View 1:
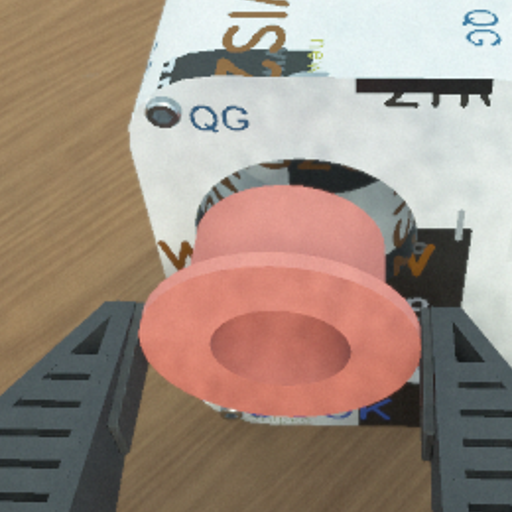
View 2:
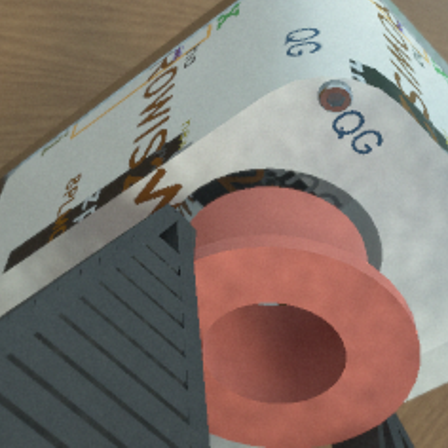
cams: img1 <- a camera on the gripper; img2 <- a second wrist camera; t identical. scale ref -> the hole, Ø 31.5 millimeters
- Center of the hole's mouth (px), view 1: (306, 235)
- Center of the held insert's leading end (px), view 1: (290, 248)
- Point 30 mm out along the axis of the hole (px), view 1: (290, 435)
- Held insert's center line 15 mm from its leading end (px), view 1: (281, 343)
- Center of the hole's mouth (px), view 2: (271, 255)
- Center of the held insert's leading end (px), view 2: (272, 260)
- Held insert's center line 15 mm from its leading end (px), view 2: (273, 348)
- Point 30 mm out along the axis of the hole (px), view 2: (275, 446)
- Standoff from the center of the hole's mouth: 0.36 cm
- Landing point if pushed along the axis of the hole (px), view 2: (271, 242)
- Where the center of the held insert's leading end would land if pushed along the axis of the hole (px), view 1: (292, 227)
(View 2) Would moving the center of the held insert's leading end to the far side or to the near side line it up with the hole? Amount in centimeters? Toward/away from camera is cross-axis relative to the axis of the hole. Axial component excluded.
Far side, 0.25 cm
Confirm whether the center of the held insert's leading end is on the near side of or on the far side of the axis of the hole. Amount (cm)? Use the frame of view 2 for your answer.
Near side, 0.25 cm
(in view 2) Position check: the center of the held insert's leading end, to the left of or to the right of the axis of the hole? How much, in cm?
Right, 0.01 cm
